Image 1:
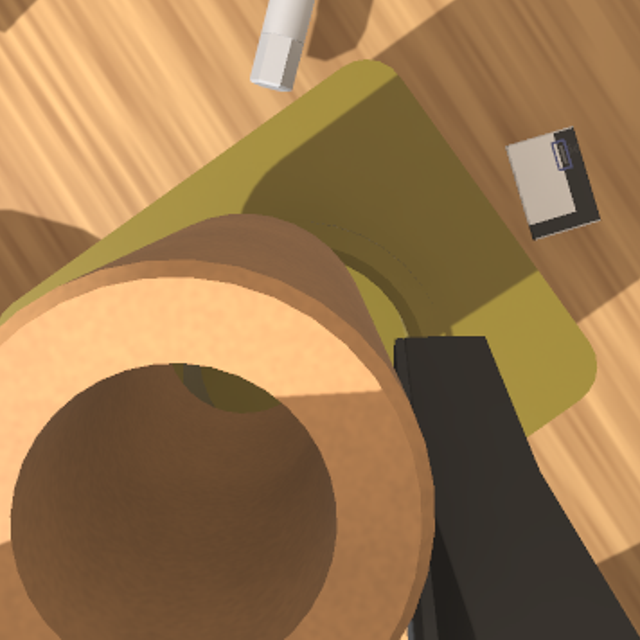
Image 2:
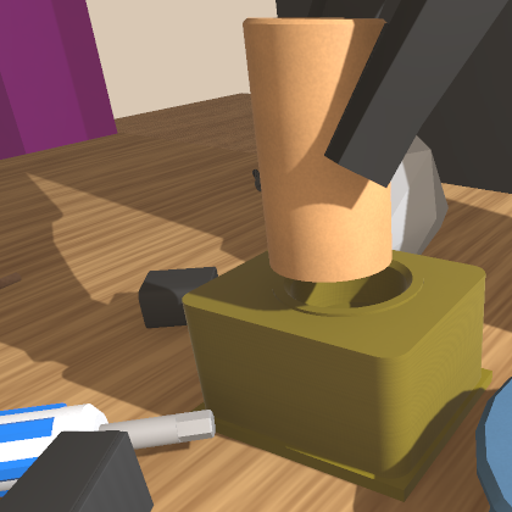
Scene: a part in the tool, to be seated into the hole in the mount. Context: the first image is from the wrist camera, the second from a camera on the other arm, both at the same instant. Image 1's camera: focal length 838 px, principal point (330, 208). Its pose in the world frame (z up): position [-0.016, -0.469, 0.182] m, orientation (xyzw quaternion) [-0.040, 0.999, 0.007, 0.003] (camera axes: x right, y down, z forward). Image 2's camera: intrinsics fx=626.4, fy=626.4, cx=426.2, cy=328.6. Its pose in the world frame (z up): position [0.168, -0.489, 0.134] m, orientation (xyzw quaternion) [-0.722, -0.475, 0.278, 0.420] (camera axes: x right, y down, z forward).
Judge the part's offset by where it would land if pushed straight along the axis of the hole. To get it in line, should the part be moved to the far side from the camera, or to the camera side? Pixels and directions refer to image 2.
To the far side from the camera, 9.5 mm.
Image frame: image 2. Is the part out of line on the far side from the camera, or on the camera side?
On the camera side, 9.5 mm.
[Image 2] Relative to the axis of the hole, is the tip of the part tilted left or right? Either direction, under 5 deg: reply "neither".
neither
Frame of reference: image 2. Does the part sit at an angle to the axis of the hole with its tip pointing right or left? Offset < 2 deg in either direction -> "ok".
ok
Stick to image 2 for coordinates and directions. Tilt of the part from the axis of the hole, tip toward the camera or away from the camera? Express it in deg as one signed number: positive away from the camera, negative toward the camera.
-3
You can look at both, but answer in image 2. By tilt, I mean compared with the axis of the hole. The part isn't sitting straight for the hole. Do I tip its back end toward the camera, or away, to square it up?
Toward
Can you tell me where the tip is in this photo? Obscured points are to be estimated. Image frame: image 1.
(243, 337)
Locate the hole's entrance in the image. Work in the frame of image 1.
(298, 373)
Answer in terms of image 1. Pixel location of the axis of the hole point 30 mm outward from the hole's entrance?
(287, 424)
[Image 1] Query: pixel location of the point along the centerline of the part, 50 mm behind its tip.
(201, 450)
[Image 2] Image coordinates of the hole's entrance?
(348, 278)
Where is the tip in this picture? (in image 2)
(331, 259)
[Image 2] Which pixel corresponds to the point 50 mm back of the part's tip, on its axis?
(320, 82)
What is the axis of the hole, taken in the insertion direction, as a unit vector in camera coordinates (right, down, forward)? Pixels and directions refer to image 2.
[0.00, 0.87, 0.49]
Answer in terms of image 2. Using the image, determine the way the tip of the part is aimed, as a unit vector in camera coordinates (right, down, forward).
[-0.01, 0.89, 0.45]
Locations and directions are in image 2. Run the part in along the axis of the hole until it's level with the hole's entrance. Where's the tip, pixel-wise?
(334, 292)
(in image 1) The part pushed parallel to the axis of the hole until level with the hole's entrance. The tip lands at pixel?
(251, 325)
